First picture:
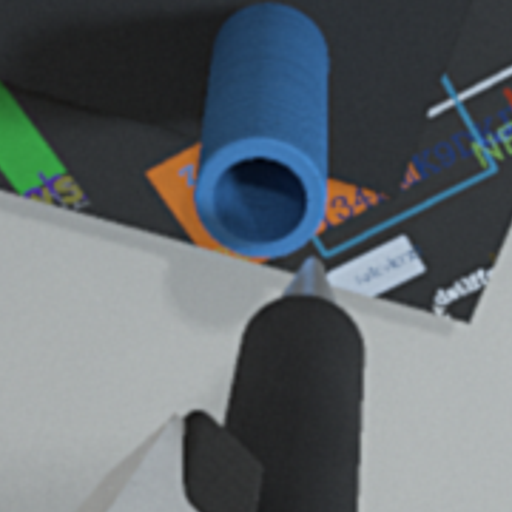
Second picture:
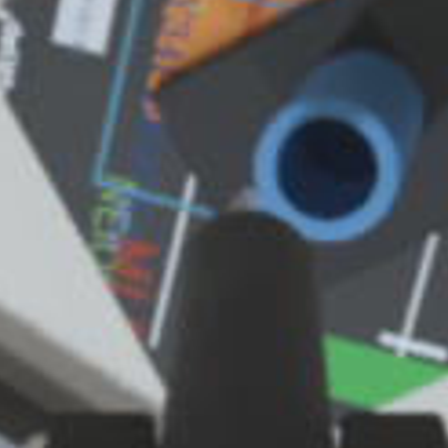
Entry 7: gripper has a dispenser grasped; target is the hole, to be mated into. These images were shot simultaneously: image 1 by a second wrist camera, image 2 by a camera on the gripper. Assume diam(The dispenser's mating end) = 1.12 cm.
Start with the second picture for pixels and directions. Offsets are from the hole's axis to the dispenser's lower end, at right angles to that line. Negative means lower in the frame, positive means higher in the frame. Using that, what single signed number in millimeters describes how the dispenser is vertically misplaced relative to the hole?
-2 mm

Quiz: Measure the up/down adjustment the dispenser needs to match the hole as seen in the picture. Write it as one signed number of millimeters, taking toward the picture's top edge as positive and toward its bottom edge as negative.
+2 mm

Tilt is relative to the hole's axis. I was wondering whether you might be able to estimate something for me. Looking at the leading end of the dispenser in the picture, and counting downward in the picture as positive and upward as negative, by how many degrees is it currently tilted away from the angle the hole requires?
-5°

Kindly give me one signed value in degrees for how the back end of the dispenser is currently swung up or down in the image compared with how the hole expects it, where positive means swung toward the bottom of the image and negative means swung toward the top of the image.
+5°
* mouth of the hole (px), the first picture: (260, 200)
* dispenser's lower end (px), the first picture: (313, 266)
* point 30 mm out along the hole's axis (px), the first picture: (250, 325)
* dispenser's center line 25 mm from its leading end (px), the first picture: (303, 342)
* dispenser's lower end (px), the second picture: (247, 197)
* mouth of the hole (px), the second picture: (326, 169)
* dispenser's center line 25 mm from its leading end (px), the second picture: (247, 267)
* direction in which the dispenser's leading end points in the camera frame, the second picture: [0.00, -0.38, 0.93]
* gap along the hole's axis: 9 mm
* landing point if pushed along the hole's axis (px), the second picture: (258, 183)
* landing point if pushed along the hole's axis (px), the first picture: (314, 232)
